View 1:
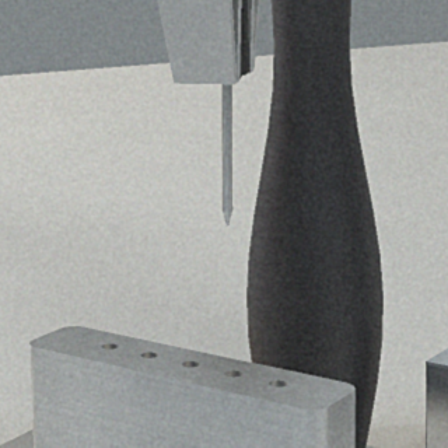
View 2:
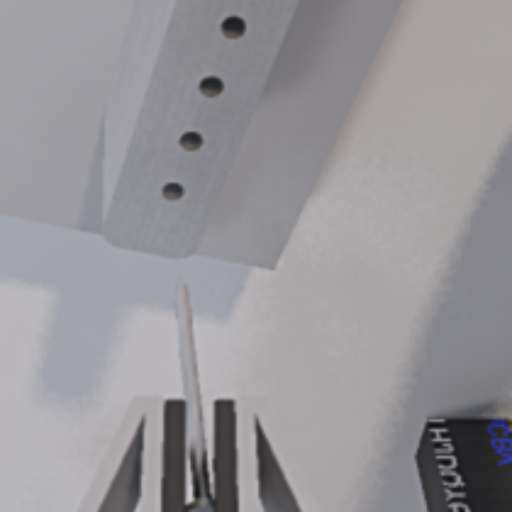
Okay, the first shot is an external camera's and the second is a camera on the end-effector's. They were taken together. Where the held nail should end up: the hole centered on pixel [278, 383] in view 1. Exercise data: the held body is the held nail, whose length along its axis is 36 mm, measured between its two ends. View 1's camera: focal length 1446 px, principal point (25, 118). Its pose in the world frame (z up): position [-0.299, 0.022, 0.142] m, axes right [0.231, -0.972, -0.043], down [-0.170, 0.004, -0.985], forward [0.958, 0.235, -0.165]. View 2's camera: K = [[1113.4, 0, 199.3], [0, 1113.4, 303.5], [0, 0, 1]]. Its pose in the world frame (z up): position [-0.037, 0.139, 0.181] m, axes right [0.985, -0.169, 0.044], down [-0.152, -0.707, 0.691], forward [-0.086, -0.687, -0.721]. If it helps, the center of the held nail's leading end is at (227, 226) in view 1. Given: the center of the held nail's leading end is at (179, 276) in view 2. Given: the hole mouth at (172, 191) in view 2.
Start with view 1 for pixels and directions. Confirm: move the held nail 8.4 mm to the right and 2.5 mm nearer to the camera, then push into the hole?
Not yet. Swing the held nail's rear end 2° nearer to the camera, pivoting on its tip. Then make that move, and guide it straight in.
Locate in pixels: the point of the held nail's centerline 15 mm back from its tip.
(226, 141)
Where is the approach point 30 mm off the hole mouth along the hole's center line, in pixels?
(276, 217)
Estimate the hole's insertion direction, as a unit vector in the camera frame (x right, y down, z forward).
[0.04, 0.99, 0.16]
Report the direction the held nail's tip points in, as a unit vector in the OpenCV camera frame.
[0.02, 0.99, 0.13]
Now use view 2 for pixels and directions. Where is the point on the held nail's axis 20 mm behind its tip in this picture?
(192, 399)
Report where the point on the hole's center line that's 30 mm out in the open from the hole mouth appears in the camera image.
(179, 338)
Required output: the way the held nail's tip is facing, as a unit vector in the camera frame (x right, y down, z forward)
[-0.08, -0.69, 0.72]
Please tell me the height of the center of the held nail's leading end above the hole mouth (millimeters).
28.0
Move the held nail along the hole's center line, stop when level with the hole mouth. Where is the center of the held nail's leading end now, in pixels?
(173, 142)
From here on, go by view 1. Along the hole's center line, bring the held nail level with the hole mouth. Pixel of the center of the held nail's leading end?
(230, 378)
